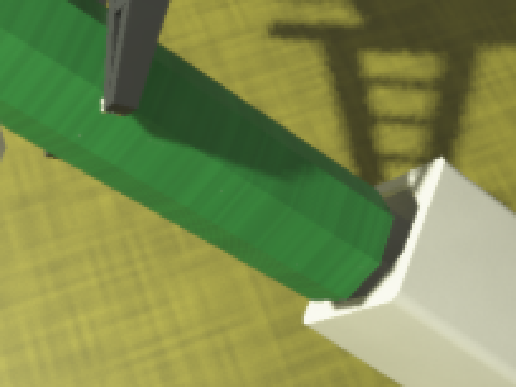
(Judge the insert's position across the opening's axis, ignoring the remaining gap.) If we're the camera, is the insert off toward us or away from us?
toward us

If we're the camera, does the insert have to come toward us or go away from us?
away from us

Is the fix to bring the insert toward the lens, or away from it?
Away from the lens, 5.8 mm.

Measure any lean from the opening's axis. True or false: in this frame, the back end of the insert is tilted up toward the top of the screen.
False

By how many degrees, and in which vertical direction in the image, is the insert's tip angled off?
2° up

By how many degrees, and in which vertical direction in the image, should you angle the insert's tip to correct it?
2° down

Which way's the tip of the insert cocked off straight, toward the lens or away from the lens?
Away

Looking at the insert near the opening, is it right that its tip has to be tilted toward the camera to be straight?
Yes

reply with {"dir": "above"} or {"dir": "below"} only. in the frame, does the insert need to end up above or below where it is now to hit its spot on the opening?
{"dir": "above"}
